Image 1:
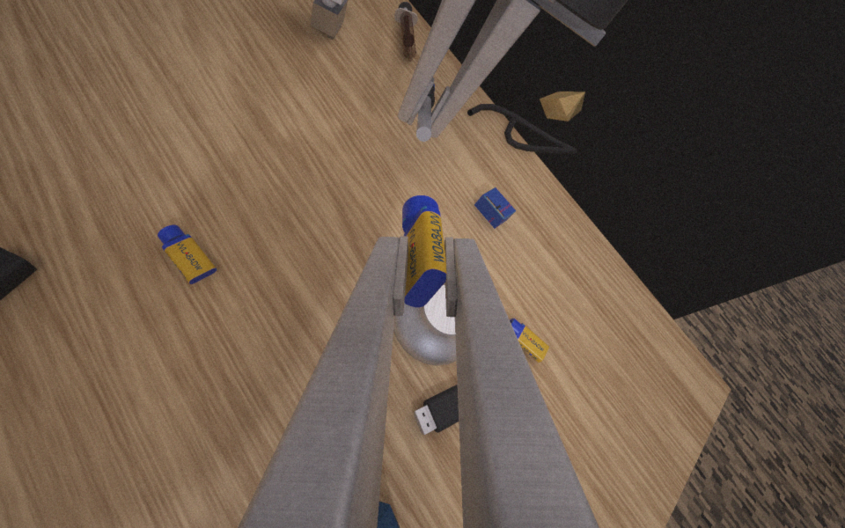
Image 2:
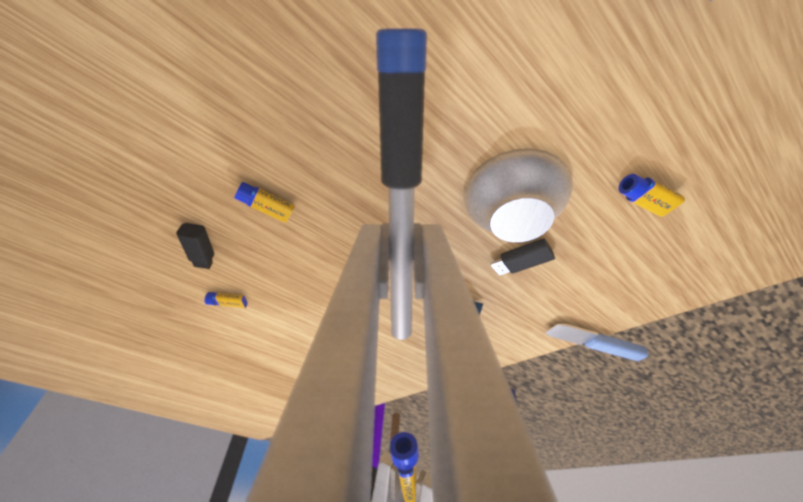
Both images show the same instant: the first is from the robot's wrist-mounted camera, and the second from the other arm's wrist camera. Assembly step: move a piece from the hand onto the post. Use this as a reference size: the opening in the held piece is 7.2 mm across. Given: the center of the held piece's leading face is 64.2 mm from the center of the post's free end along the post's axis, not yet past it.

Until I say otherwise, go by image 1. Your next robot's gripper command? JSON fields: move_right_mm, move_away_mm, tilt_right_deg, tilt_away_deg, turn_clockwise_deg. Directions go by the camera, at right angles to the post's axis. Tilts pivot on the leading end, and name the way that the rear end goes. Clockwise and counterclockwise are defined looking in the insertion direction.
{"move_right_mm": -0.2, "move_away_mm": -1.5, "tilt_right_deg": -4, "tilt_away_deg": -5, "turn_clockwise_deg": 0}
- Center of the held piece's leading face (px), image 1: (420, 210)
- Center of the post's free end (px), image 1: (423, 134)
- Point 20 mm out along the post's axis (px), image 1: (422, 151)
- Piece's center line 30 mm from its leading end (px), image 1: (424, 277)
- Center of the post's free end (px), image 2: (401, 332)
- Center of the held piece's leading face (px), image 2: (403, 445)
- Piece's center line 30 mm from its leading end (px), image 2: (409, 479)
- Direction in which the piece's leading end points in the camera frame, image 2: [-0.10, -0.84, -0.54]
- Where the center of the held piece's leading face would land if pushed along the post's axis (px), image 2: (404, 329)
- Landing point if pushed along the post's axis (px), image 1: (424, 137)
